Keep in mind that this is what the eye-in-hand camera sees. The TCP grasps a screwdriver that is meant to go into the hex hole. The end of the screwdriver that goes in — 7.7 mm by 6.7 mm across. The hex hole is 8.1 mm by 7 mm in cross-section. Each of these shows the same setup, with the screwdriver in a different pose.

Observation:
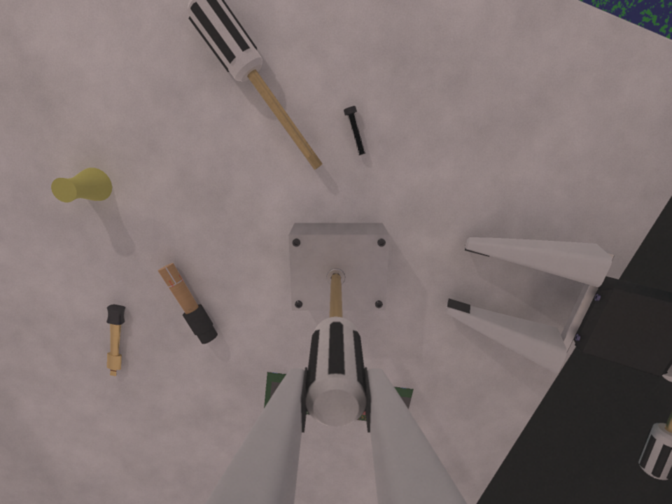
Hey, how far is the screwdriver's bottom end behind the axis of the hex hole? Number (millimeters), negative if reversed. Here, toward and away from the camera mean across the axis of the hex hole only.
-0.1
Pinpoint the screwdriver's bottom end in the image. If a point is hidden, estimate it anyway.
[336, 277]
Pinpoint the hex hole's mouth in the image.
[335, 277]
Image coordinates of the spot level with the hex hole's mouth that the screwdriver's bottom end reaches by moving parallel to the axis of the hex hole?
[336, 277]
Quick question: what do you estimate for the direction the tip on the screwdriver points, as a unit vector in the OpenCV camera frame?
[0.00, -0.31, 0.95]

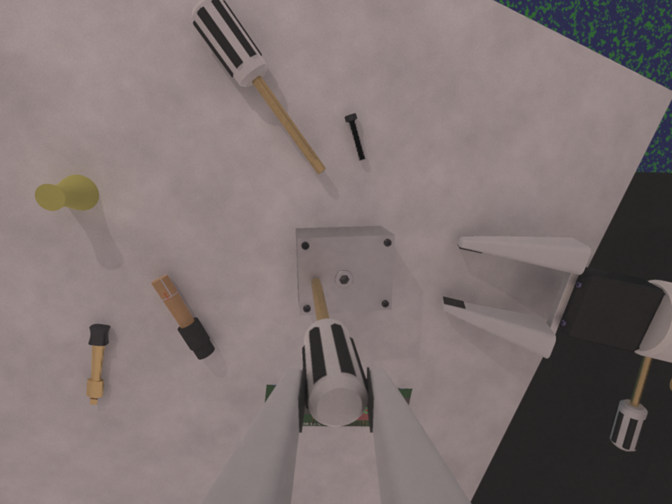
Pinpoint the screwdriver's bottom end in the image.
[316, 282]
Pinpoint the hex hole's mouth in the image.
[344, 279]
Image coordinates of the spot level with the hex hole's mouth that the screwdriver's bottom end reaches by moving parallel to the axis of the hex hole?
[316, 282]
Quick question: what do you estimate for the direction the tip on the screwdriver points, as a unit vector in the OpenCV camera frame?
[-0.12, -0.28, 0.95]

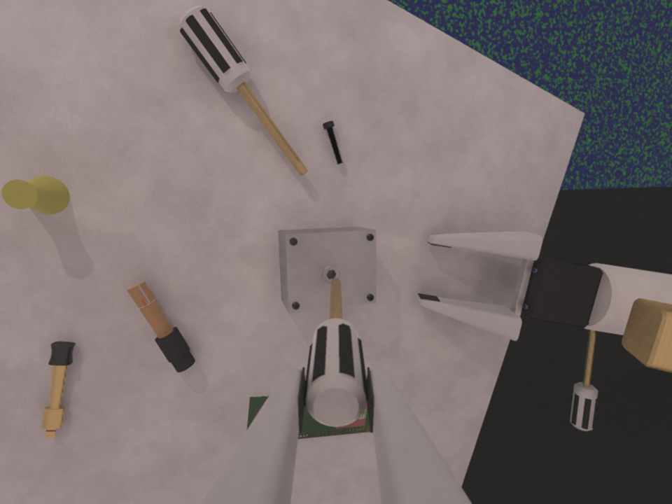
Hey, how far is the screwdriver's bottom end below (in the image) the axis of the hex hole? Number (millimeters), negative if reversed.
3.3
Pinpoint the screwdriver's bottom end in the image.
[336, 281]
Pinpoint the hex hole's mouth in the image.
[331, 274]
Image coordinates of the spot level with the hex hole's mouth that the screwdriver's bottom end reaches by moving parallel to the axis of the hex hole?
[331, 278]
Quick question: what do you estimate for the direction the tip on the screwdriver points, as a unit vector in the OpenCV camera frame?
[0.00, -0.28, 0.96]

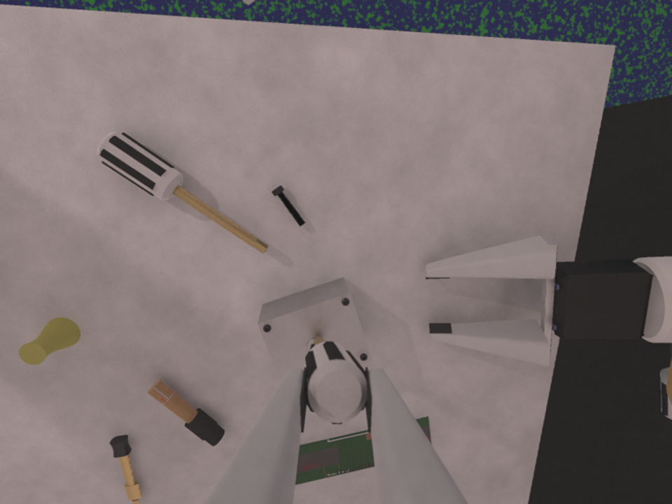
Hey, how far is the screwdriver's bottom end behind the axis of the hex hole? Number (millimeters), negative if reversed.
-6.1
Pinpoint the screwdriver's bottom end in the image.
[318, 340]
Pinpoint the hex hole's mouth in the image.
[315, 347]
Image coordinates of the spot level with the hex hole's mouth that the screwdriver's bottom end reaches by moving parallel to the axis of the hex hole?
[318, 339]
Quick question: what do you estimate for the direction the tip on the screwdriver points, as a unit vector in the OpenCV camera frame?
[-0.11, 0.10, 0.99]

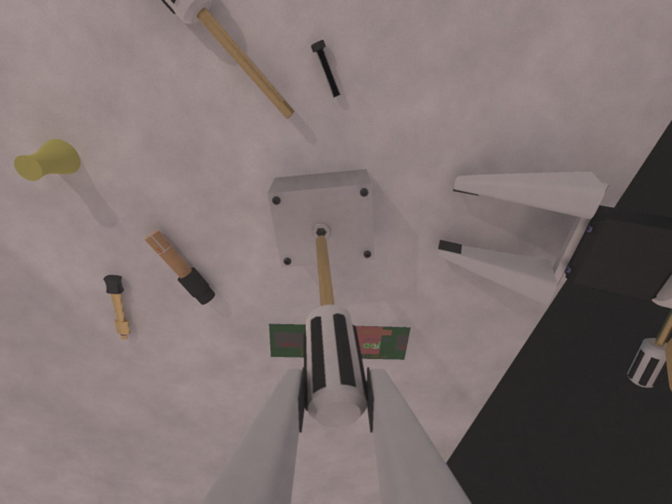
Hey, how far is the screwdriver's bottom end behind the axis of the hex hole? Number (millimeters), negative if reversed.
0.1
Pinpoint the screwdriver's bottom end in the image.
[321, 239]
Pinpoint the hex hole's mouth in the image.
[321, 232]
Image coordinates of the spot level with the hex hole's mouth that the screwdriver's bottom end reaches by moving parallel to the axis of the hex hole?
[321, 232]
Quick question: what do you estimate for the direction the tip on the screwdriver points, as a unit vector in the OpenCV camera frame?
[-0.09, -0.55, 0.83]

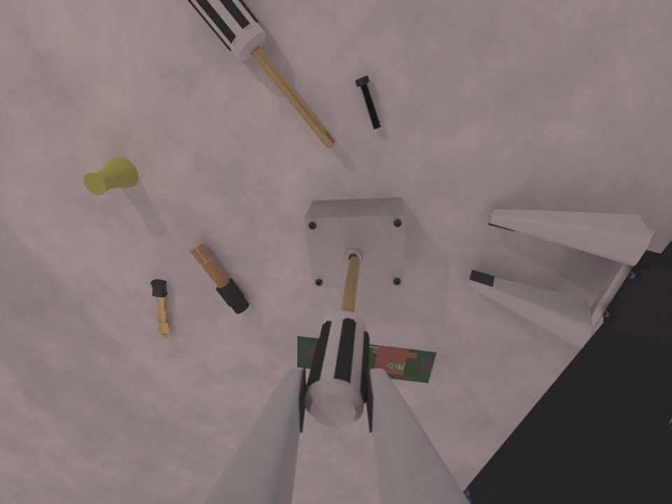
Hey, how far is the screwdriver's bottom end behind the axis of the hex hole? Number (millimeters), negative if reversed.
-3.3
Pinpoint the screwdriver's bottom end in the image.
[354, 260]
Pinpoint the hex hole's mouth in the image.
[353, 257]
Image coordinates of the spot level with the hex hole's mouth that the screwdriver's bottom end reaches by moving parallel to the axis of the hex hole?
[355, 254]
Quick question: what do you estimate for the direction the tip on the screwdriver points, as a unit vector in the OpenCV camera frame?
[0.11, -0.42, 0.90]

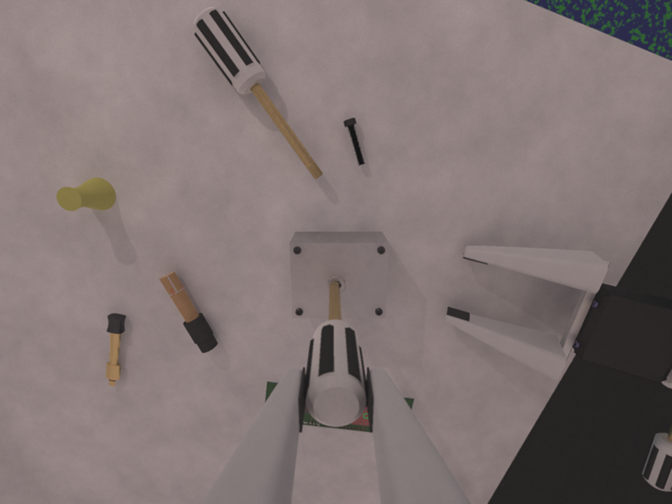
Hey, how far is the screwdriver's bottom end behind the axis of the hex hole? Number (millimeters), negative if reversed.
-0.3
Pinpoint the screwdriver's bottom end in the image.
[334, 285]
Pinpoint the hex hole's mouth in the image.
[336, 285]
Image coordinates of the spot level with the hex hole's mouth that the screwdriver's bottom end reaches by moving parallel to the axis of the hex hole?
[334, 285]
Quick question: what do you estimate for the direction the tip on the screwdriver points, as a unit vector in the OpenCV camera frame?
[-0.01, -0.26, 0.97]

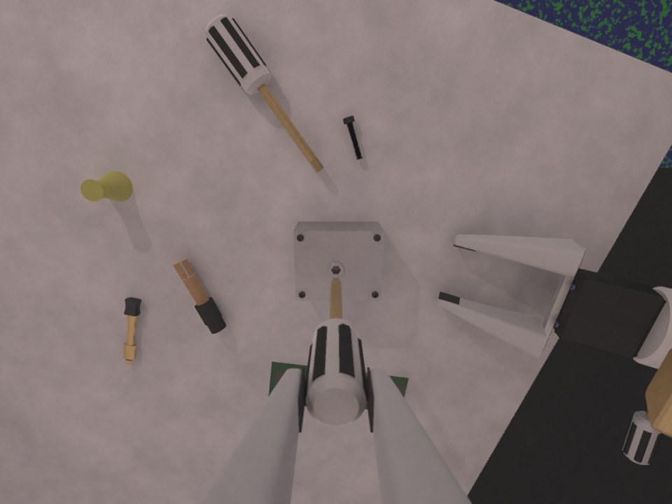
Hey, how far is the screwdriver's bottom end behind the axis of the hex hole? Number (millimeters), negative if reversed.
0.0
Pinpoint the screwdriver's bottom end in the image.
[336, 281]
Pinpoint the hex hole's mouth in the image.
[336, 270]
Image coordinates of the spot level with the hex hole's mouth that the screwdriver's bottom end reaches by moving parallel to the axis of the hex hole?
[336, 270]
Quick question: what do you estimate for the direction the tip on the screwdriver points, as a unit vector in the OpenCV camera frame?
[0.00, -0.28, 0.96]
